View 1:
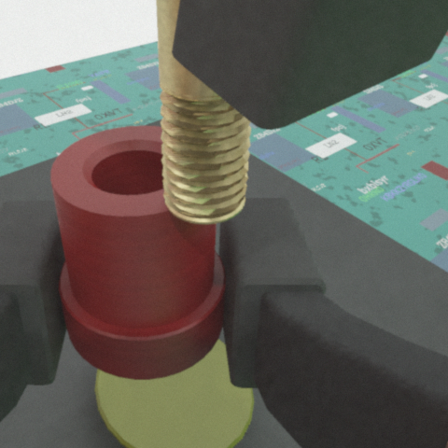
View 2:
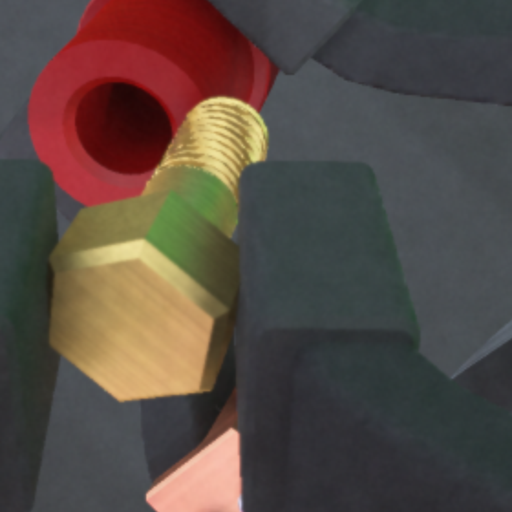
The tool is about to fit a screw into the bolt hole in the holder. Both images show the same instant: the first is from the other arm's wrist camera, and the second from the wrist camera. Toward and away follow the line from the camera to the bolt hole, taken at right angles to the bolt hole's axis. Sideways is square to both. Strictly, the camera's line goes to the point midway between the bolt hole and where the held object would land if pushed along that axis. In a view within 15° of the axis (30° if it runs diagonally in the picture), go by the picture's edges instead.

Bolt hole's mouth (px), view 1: (134,165)
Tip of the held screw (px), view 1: (204,200)
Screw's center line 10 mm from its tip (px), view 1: (205,107)
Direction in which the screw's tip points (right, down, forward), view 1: [0.07, 0.79, 0.60]
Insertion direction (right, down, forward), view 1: [0.06, 0.80, 0.59]
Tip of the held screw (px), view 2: (226,135)
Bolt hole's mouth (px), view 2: (120,133)
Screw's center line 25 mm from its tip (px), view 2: (144,298)
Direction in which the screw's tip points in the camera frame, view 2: [0.29, -0.52, 0.80]
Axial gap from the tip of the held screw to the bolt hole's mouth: 0 mm
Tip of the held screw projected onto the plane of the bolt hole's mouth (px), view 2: (227,134)
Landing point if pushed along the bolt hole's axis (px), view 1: (204,202)
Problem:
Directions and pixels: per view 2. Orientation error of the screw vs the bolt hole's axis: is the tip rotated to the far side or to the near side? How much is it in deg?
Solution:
Near side, 1°
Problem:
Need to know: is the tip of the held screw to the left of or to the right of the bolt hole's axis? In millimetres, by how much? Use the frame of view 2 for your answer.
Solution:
Right, 8 mm
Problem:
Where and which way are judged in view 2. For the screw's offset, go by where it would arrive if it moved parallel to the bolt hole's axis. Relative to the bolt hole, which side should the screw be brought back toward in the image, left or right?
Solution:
Left
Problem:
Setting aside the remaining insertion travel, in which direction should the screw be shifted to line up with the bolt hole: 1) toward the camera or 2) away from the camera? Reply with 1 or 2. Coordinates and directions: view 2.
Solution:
2
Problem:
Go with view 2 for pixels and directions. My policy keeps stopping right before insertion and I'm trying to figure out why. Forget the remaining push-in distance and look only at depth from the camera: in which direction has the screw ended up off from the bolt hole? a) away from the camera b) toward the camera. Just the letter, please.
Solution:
b
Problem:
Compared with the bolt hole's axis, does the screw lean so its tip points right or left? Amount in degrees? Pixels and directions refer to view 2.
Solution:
Left, 1°
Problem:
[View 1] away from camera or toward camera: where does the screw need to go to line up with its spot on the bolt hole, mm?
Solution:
away from camera, 7 mm
